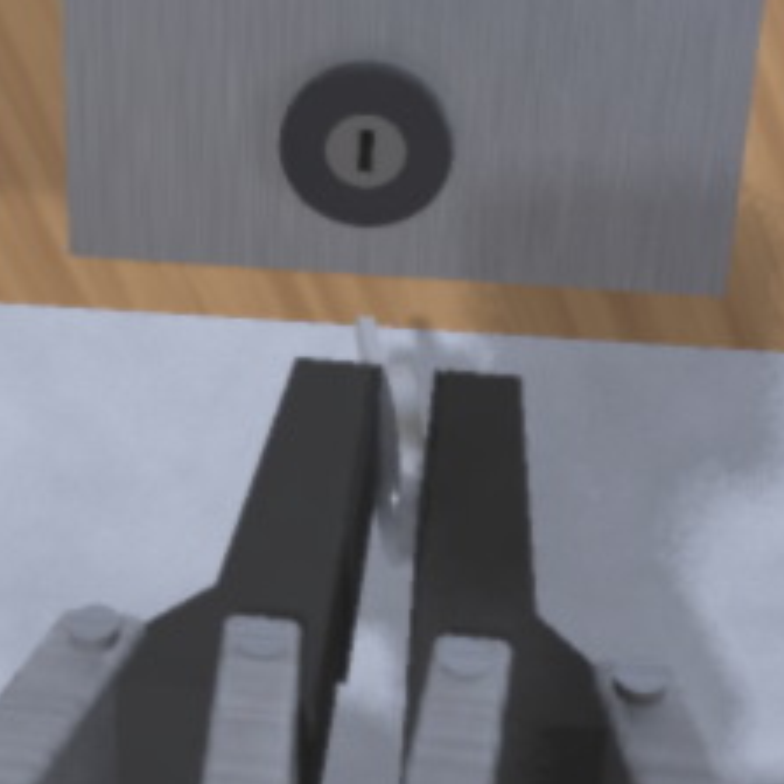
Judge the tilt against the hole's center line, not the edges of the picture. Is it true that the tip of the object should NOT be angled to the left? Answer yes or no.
yes

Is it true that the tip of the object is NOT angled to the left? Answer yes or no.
no

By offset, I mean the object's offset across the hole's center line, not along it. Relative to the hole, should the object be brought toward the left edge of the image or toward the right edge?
It should be brought toward the left edge.
